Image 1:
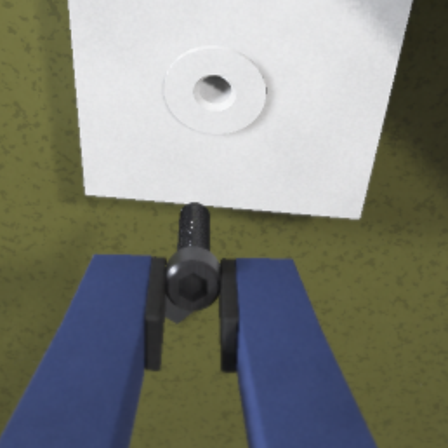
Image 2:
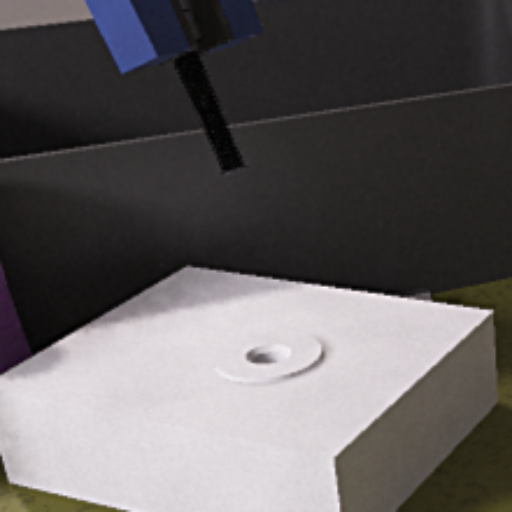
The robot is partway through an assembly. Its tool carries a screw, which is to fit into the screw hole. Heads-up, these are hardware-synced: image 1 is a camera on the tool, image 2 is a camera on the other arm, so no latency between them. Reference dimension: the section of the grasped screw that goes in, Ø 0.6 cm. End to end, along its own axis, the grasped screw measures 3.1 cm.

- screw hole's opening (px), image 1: [214, 93]
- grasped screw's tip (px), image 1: [194, 215]
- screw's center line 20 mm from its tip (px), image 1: [193, 259]
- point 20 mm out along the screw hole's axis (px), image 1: [206, 150]
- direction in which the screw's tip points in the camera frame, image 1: [0.00, -0.47, 0.88]
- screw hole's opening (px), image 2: [268, 354]
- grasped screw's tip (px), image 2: [235, 171]
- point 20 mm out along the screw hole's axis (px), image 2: [254, 266]
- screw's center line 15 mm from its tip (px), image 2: [203, 97]
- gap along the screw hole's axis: 0.0403 m
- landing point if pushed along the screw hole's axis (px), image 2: [263, 355]
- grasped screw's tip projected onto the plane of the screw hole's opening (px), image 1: [211, 90]
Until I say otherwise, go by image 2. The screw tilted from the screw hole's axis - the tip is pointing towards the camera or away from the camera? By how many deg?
17° towards
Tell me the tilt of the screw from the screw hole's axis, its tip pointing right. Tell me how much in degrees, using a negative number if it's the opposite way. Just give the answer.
15
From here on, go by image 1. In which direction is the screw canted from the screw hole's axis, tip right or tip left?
left
